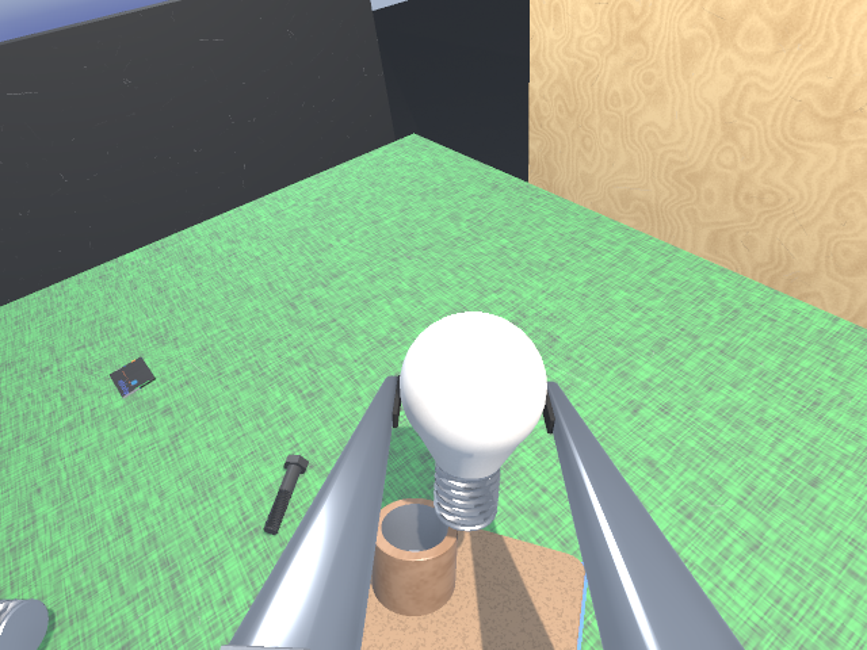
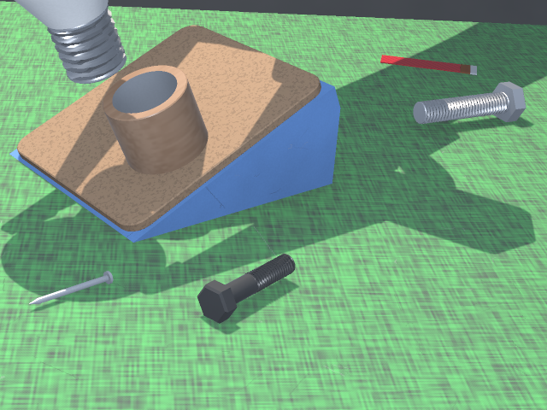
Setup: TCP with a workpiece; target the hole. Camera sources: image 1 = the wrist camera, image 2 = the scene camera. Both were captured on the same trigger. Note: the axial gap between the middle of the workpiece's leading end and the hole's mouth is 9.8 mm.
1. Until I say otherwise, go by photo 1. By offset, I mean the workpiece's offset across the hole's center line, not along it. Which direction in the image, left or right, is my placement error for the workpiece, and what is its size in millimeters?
Right, 20.3 mm
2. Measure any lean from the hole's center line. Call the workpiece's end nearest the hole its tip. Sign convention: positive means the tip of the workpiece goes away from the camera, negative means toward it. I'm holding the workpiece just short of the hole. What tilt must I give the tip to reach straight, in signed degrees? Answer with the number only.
-3
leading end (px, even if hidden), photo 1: [465, 508]
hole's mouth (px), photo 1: [414, 526]
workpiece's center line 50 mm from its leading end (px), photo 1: [471, 402]
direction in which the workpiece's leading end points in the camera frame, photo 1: [-0.02, 0.92, 0.39]
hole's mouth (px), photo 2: [144, 91]
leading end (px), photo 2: [97, 67]
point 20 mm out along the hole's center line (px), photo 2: [127, 51]
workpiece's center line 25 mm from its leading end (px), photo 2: [76, 13]
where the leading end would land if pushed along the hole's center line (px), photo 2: [106, 86]
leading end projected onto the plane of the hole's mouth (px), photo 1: [464, 528]
